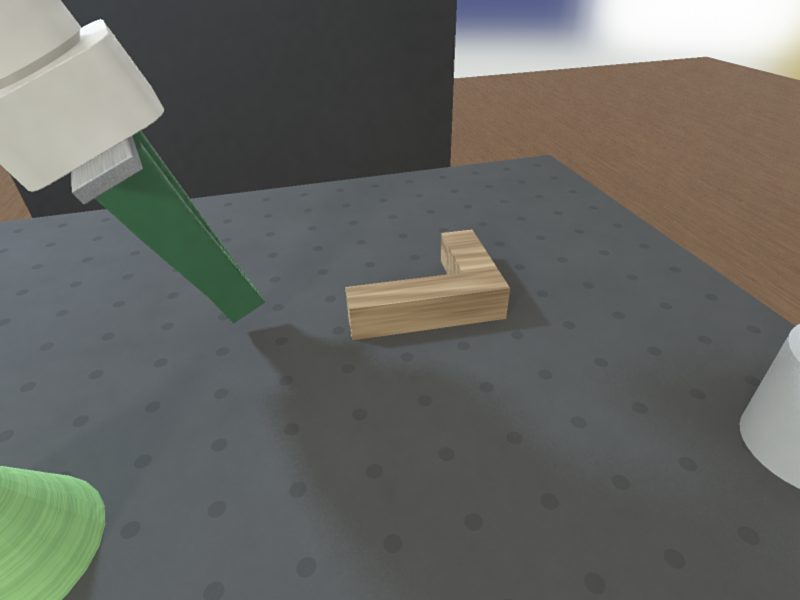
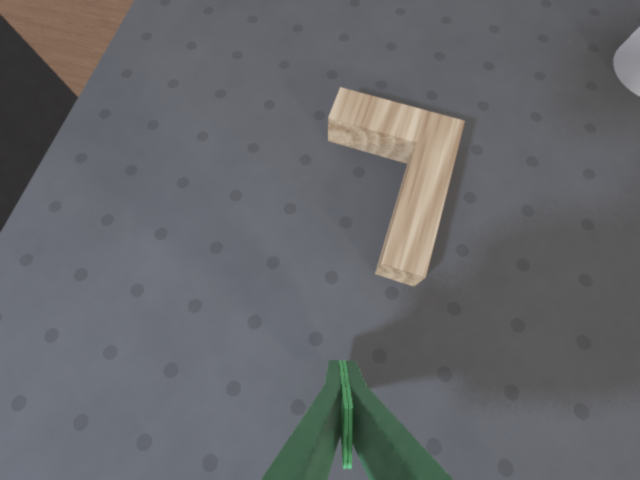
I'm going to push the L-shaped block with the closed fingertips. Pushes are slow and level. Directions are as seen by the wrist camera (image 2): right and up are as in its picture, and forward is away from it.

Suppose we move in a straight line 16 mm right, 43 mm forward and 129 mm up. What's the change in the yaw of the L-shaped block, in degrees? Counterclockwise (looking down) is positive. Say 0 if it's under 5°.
-17
